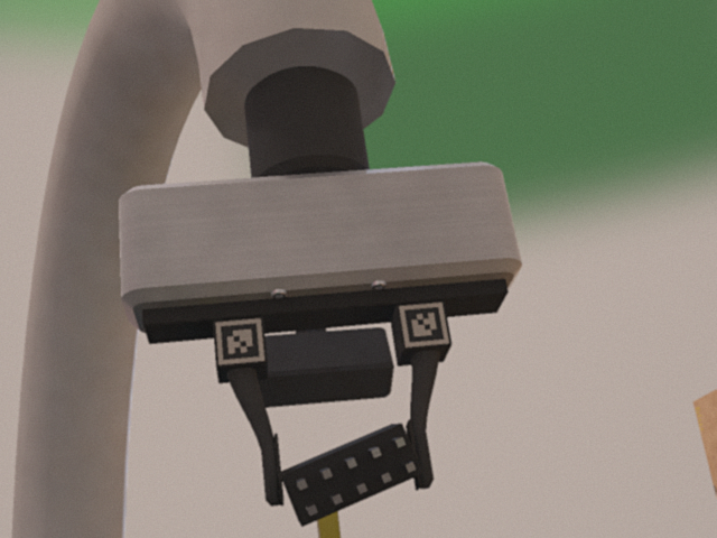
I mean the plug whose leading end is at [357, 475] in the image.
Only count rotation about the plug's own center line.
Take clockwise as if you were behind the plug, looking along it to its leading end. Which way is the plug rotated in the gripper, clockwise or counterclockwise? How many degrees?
17° clockwise
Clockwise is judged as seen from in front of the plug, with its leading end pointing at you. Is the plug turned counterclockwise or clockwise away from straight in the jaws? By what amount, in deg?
17° counterclockwise
